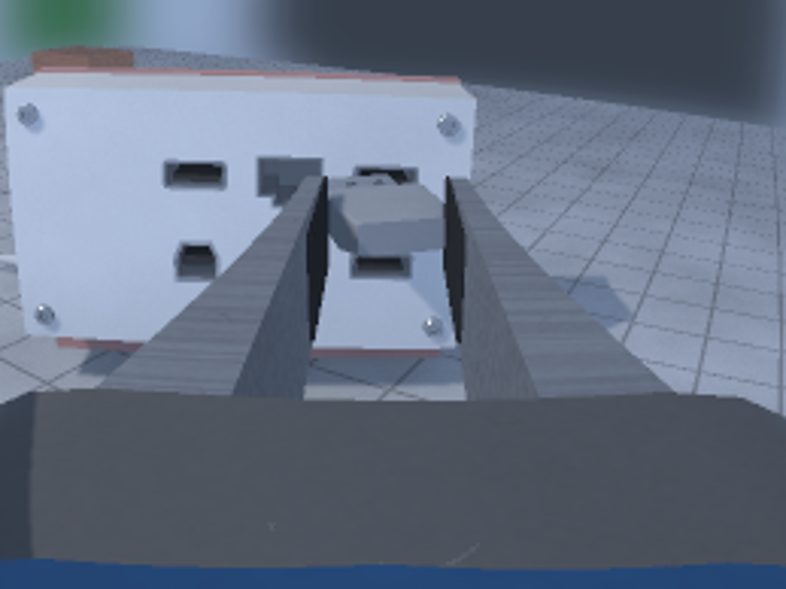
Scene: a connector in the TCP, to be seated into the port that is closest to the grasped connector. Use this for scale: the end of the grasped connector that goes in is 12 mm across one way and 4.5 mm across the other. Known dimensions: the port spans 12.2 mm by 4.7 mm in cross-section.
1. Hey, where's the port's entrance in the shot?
(385, 180)
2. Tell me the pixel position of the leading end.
(357, 186)
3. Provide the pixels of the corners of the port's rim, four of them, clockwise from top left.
(356, 168), (415, 170), (414, 191), (355, 190)
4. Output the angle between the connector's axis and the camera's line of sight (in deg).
21°
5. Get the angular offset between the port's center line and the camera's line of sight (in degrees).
17°
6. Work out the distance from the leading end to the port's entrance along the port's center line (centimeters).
0.78 cm
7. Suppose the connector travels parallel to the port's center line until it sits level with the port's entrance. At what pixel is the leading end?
(356, 176)
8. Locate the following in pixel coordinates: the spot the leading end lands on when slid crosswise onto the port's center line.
(388, 191)
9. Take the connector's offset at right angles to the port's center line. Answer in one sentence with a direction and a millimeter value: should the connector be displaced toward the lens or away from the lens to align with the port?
It should be displaced 2.3 mm away from the lens.
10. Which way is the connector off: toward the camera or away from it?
Toward the camera, 2.3 mm.
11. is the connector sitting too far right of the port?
no
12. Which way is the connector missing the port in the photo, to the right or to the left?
It's missing it to the left.
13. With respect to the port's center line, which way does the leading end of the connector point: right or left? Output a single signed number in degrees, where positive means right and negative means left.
-11
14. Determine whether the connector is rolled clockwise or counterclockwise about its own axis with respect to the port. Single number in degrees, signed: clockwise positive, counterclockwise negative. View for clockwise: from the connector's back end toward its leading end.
-2
